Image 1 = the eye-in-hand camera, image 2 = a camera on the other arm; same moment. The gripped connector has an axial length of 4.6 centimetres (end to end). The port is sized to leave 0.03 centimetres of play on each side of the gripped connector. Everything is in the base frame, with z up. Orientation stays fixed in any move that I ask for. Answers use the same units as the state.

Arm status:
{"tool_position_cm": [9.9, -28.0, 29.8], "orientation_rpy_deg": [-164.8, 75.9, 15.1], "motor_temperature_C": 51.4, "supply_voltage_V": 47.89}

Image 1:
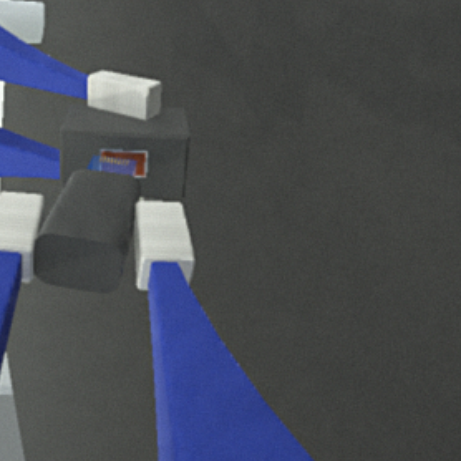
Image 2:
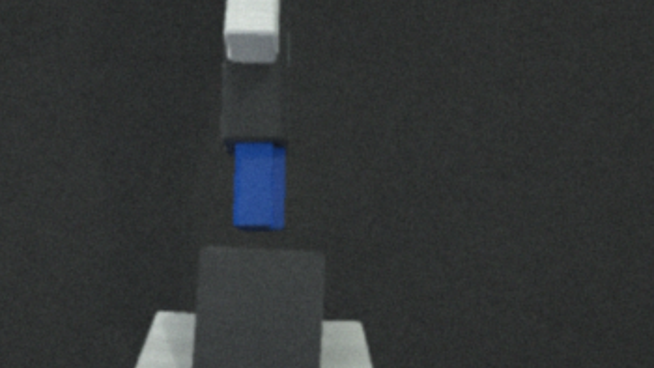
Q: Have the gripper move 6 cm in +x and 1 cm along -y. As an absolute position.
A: [15.9, -29.0, 29.8]
